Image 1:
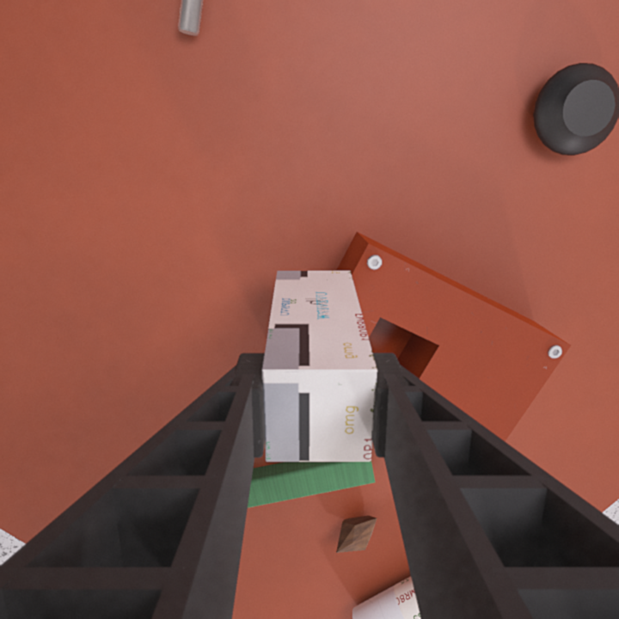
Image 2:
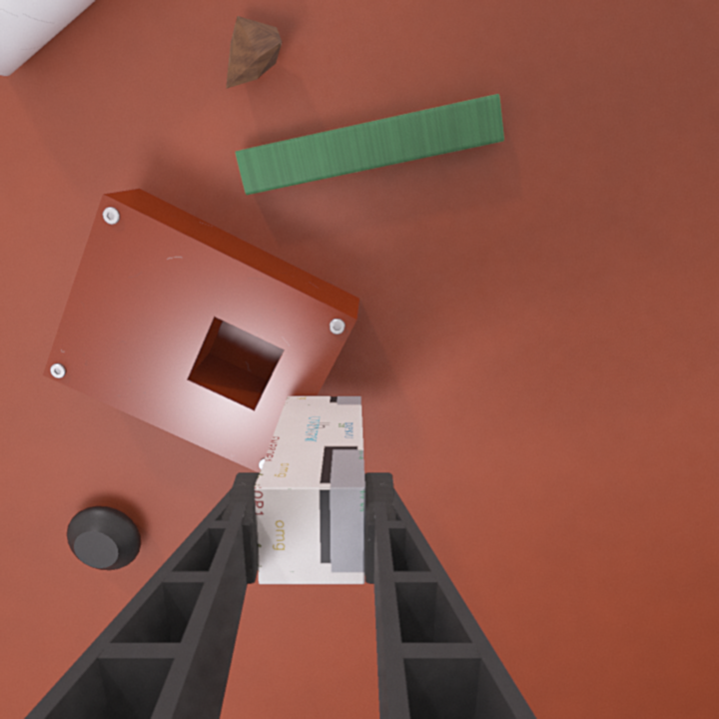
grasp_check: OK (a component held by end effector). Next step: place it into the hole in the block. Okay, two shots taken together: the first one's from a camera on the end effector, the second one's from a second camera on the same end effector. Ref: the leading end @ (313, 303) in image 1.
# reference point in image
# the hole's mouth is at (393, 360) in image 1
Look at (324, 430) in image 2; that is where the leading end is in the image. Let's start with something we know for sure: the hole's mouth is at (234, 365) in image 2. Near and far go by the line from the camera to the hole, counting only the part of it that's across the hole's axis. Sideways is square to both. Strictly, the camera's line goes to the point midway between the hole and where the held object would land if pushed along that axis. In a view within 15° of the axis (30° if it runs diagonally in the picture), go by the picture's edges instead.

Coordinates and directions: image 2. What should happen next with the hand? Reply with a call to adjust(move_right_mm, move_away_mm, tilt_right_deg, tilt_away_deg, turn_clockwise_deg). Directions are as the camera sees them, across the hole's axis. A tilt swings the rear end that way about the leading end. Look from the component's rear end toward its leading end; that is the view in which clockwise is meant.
adjust(-42.0, -11.5, 0, 6, 27)
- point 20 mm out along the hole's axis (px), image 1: (404, 380)
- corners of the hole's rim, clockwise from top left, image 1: (380, 317), (439, 345), (405, 401), (347, 375)
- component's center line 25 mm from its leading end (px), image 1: (314, 330)
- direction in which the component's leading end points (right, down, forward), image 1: [0.00, -0.39, 0.92]
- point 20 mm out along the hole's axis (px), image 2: (221, 385)
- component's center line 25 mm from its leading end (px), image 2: (321, 456)
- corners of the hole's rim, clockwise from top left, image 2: (214, 315), (284, 349), (254, 411), (186, 379)
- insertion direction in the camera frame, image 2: [0.04, -0.34, 0.94]
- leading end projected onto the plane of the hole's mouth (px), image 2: (325, 428)
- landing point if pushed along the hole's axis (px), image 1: (313, 302)
